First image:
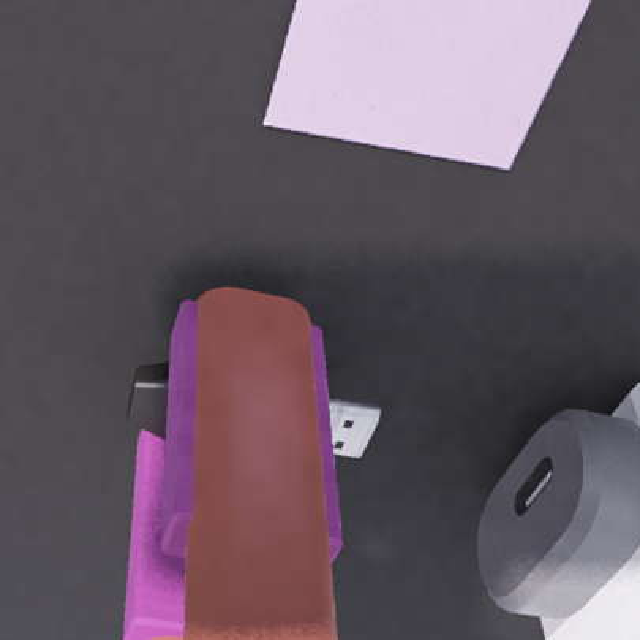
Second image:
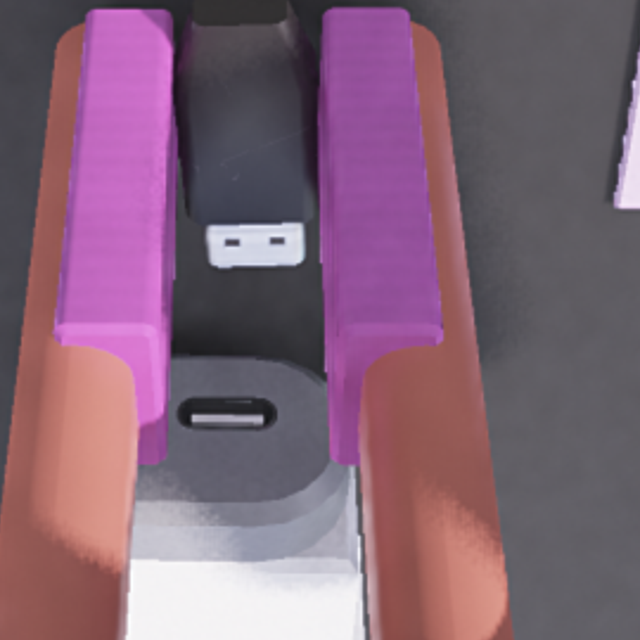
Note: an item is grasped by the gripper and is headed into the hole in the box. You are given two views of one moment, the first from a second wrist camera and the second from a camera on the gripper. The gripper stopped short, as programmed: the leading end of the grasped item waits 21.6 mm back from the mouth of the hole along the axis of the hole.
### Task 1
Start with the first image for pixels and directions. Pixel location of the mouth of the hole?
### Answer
[533, 487]
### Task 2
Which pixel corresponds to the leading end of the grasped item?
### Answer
[370, 431]
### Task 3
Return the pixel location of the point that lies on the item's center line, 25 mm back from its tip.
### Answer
[157, 398]
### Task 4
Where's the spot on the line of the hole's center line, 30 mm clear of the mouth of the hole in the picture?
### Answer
[294, 443]
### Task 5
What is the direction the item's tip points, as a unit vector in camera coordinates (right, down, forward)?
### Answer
[0.98, 0.15, 0.14]
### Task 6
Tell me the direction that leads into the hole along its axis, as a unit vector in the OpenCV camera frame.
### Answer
[0.97, 0.18, 0.17]
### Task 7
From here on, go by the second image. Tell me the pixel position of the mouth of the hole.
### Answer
[227, 414]
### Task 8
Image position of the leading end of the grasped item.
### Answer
[256, 255]
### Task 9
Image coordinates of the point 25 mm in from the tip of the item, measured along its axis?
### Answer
[242, 38]
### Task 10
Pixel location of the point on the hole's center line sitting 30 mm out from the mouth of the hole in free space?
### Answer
[222, 204]
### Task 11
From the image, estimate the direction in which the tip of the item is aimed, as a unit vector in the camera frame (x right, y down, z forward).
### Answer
[0.06, 0.68, 0.73]
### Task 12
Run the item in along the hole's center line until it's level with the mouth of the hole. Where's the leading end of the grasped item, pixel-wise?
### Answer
[255, 400]
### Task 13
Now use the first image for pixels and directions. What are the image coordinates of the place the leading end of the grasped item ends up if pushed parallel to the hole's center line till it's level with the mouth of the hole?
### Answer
[541, 463]
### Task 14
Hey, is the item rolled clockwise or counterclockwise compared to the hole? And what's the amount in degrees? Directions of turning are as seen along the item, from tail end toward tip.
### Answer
counterclockwise, 1°
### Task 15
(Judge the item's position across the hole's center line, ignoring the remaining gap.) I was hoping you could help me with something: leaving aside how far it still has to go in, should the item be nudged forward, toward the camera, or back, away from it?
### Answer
back
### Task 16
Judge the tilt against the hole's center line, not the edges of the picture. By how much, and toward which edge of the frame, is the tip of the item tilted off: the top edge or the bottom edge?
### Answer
2° toward the top edge
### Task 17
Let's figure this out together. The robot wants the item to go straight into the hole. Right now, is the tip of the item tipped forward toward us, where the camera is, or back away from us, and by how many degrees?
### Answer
Forward toward us, 2 degrees.
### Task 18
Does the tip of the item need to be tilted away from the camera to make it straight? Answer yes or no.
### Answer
yes
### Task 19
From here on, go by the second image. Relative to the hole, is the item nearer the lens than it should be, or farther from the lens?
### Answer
Farther
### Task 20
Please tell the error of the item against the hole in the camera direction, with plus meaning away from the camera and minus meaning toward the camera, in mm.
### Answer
+1.5 mm
